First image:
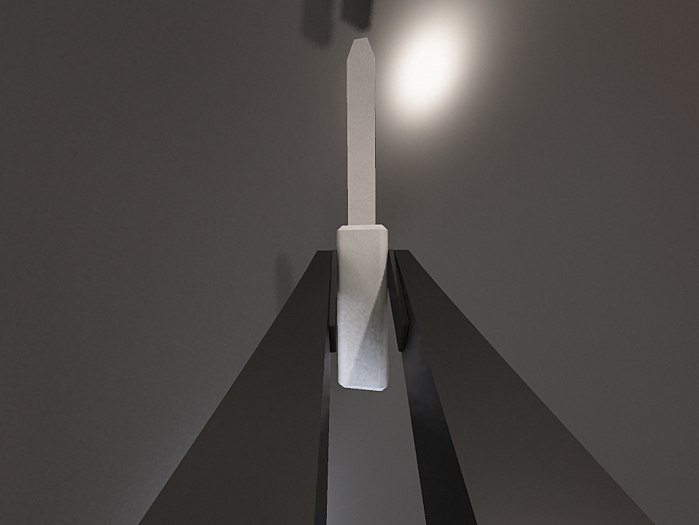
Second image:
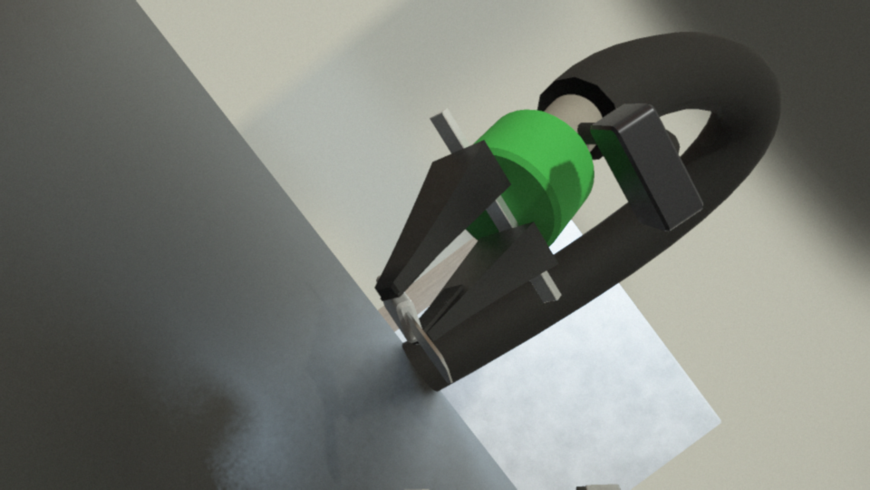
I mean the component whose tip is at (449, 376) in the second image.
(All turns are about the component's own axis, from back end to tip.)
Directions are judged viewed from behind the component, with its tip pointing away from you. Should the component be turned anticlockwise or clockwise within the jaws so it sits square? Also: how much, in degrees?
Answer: 15 degrees clockwise
